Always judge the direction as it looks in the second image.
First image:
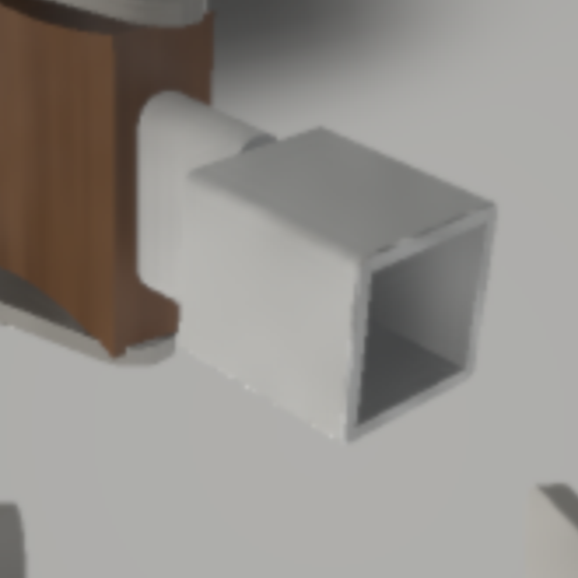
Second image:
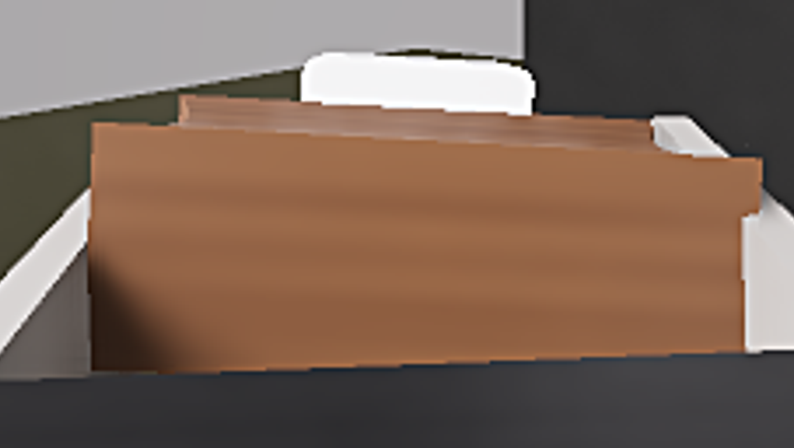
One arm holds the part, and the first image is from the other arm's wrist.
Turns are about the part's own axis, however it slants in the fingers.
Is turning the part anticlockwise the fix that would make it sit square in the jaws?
yes
